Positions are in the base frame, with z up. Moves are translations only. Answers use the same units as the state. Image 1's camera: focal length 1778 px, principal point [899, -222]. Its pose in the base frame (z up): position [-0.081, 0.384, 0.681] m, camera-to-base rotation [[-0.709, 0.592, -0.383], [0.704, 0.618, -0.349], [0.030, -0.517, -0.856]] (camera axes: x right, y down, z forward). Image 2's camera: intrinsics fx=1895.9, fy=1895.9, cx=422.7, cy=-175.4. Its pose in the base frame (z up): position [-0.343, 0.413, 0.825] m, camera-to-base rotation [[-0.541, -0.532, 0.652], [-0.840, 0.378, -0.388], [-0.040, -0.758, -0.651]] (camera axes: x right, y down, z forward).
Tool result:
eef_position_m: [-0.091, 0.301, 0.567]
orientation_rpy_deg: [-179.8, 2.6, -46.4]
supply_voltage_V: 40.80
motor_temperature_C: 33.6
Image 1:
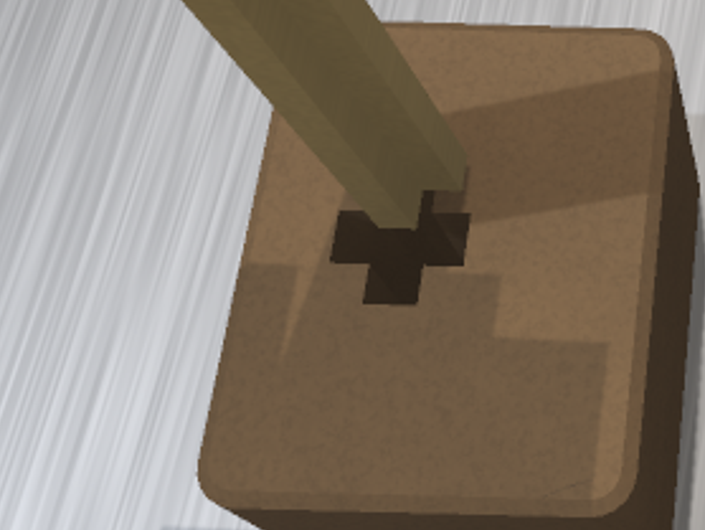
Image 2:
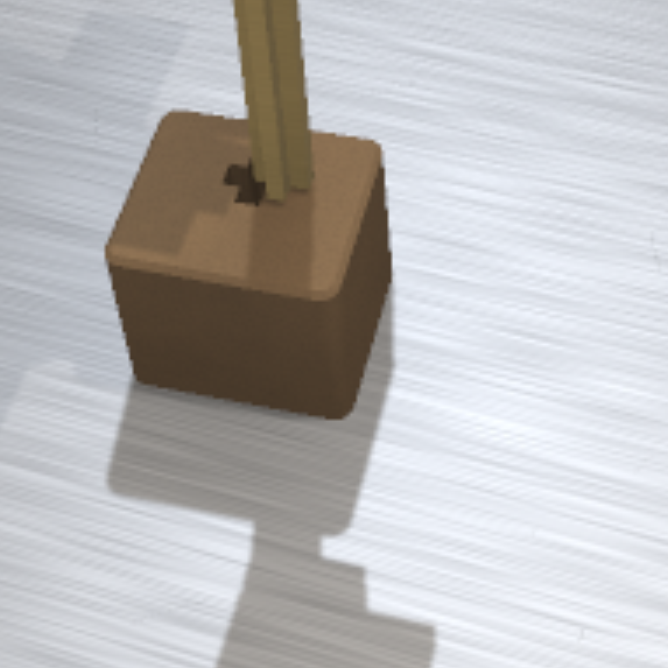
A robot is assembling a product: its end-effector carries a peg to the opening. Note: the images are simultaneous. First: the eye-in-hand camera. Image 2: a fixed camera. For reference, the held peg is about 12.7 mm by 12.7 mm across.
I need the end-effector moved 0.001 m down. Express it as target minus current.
[0.000, 0.000, -0.001]
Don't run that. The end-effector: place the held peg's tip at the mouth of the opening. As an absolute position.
[-0.086, 0.306, 0.565]
